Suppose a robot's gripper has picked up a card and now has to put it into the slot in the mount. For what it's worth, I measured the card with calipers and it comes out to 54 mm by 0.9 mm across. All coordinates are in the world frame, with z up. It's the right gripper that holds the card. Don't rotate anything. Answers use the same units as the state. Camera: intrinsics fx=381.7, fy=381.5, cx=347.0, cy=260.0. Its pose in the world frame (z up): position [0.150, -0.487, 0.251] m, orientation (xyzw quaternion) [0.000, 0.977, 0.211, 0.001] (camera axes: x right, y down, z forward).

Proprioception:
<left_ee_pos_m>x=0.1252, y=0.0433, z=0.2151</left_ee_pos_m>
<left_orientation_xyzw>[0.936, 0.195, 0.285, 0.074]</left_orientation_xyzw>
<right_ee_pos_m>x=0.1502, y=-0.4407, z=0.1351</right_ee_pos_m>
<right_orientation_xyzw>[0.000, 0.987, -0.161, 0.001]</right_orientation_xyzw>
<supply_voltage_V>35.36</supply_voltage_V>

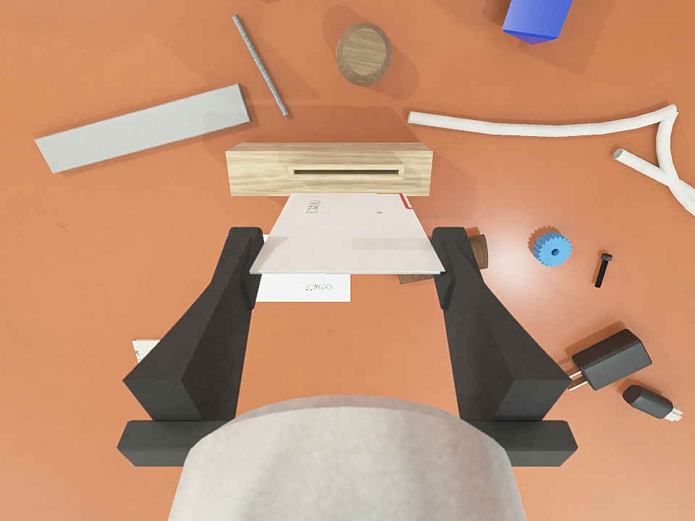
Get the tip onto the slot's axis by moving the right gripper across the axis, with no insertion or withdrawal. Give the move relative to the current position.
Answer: x=0.0009, y=-0.0057, z=0.0000
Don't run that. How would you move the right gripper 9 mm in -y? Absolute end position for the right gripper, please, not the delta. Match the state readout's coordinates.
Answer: x=0.1502, y=-0.4497, z=0.1351
